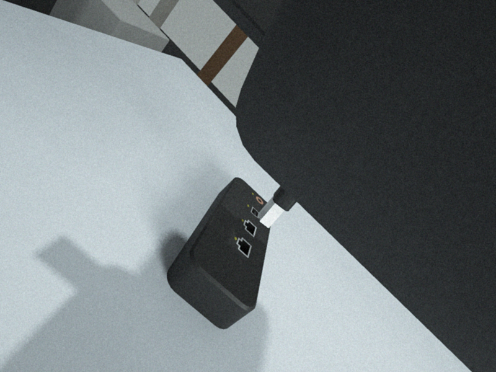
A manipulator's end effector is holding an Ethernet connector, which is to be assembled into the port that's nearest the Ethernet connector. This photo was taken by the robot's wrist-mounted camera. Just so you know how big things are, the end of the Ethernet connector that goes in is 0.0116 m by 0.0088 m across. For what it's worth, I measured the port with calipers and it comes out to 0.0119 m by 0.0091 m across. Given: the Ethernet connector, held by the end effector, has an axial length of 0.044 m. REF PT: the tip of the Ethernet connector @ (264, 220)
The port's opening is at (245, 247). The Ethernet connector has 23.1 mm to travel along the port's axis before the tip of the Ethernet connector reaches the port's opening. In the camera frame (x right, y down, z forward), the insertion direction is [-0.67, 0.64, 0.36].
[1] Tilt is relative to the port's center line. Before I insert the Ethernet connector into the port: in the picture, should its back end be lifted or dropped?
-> Dropped

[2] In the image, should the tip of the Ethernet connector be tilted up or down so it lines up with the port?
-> up

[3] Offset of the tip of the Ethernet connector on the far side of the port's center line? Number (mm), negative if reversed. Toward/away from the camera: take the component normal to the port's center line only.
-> -2

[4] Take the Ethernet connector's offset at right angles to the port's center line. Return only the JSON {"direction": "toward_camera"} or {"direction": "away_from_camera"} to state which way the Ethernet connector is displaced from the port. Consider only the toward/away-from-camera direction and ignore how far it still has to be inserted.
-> {"direction": "toward_camera"}

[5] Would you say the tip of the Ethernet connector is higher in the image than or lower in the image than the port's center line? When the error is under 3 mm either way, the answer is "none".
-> higher

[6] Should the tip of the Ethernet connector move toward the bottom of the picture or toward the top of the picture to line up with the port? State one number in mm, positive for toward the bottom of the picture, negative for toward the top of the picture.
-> 4
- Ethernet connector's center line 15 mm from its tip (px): (280, 202)
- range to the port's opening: 19.2 cm
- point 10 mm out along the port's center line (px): (255, 238)
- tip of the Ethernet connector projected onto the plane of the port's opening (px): (239, 242)
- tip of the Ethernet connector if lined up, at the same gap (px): (270, 225)
